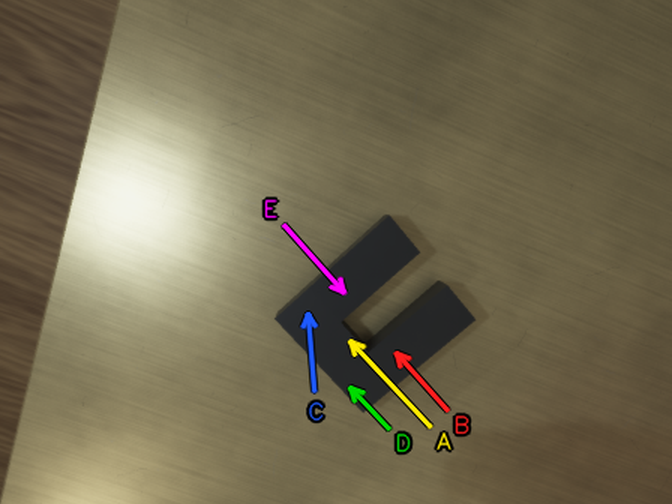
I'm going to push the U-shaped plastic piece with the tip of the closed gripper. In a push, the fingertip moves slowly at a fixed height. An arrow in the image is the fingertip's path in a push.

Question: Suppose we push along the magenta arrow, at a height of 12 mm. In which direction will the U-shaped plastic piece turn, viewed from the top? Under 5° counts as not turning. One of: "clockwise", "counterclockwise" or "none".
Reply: none
